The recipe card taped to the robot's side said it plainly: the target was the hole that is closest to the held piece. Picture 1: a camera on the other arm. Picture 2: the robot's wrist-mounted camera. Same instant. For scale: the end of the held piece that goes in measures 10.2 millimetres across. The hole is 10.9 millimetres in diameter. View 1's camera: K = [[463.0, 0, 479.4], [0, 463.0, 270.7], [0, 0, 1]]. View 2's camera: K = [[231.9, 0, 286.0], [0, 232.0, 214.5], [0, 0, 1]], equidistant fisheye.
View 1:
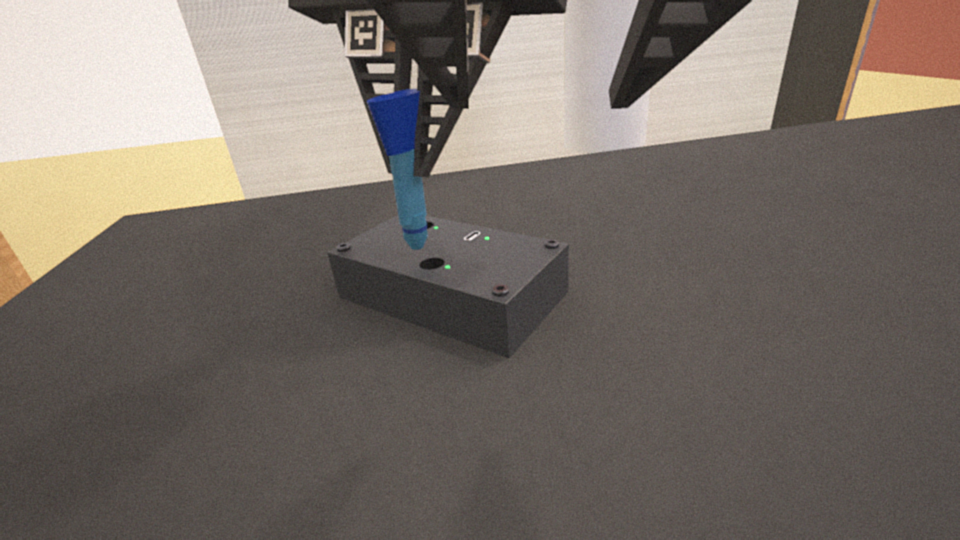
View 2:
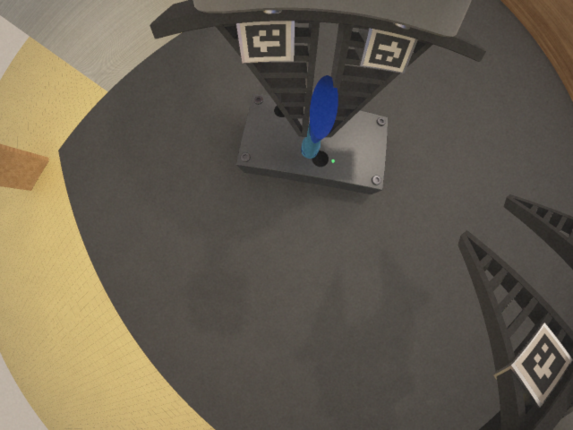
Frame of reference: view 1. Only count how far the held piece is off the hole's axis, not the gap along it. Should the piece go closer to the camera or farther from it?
Closer
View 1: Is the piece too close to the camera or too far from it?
Too far
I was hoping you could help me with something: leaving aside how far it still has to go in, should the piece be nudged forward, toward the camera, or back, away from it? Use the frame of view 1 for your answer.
forward
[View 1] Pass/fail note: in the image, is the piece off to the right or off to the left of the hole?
Off to the left
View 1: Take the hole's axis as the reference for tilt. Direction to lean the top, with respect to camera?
Away from the camera.
